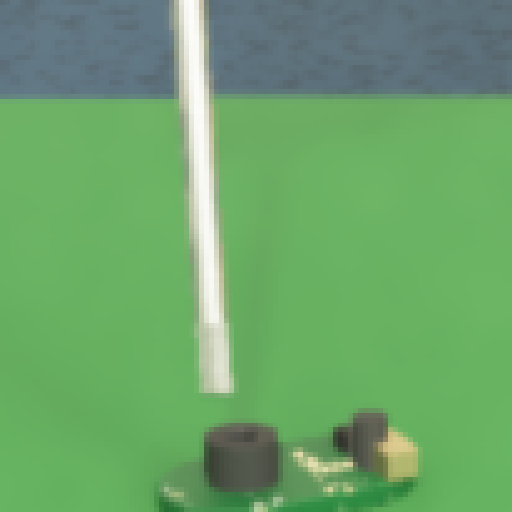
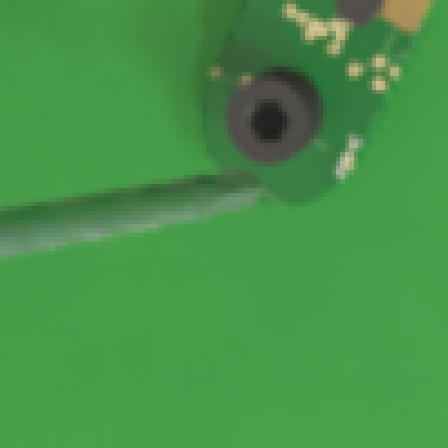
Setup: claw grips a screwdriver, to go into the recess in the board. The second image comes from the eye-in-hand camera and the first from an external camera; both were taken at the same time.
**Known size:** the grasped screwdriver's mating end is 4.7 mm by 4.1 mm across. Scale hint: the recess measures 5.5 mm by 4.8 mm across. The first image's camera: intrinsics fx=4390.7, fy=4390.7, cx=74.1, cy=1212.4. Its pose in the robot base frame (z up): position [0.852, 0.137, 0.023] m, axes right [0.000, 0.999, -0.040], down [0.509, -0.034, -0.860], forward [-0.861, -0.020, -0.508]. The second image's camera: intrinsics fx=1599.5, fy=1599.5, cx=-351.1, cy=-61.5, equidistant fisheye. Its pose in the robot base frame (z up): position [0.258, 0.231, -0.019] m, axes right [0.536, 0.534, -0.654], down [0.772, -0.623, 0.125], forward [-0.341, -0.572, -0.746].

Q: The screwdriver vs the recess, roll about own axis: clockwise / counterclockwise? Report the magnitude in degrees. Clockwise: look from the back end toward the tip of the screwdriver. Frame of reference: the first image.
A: Can't tell exactly from this view: probably between 16 deg clockwise and 14 deg counterclockwise. A closer look or another angle would help.
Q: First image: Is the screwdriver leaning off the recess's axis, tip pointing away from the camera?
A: no
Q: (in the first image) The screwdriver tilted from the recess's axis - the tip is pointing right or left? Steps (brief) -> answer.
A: Tip at [216, 393]
30 mm back along its center line: [200, 177]
If it were straight, that would be at [211, 186]
The difference has a component of 10.8 px left
At about 7.2 px/mm, that's 10.8 / 7.2 = 1.5 mm
Its back end leans asin(1.5 / 30) = 3° that way, so its tip points right
=> right
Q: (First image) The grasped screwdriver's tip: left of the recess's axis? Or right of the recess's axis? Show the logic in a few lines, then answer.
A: Tip at [216, 393], recess at [241, 435]
Gap along the axis ≈ 8.3 mm
Pushed straight in, it lands at [217, 448]
Its miss has a component of 24.2 px left
Scale that way ≈ 6.99 px/mm
Offset = 24.2 / 6.99 = 3.5 mm
=> left
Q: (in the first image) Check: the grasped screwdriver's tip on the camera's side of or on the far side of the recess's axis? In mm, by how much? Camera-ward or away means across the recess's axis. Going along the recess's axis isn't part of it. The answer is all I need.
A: camera's side, 5.0 mm
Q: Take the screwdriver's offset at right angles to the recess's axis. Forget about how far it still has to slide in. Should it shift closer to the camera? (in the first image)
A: No
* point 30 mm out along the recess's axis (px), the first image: [237, 232]
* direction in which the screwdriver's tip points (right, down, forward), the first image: [0.08, 0.95, 0.30]
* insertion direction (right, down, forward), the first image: [0.04, 0.86, 0.51]
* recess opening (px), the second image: [266, 121]
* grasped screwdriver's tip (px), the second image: [246, 187]
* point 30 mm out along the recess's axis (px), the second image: [174, 184]
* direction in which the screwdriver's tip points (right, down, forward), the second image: [0.78, 0.03, 0.62]
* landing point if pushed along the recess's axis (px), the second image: [269, 170]
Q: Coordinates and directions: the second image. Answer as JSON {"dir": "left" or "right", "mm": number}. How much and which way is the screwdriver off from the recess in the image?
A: {"dir": "right", "mm": 1.0}
